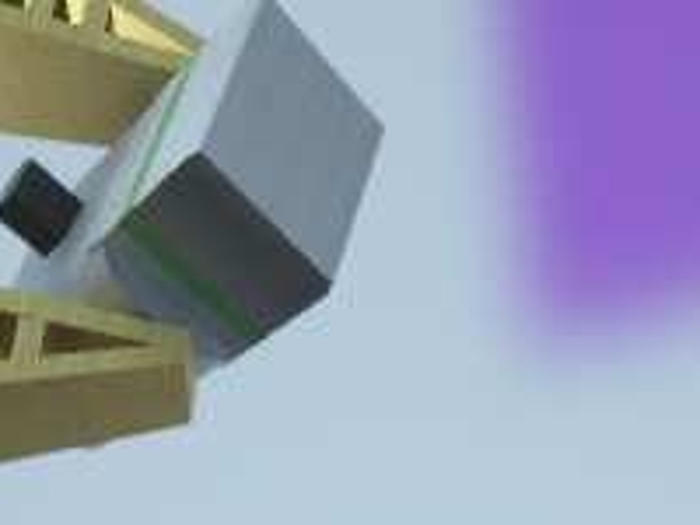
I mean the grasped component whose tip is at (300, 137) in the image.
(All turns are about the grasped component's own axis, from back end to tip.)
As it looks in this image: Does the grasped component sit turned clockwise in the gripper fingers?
yes

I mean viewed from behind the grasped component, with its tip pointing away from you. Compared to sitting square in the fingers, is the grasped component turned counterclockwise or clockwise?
counterclockwise

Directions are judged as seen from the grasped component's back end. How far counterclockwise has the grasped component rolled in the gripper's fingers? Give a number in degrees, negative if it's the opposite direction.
+10

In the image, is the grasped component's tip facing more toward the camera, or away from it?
toward
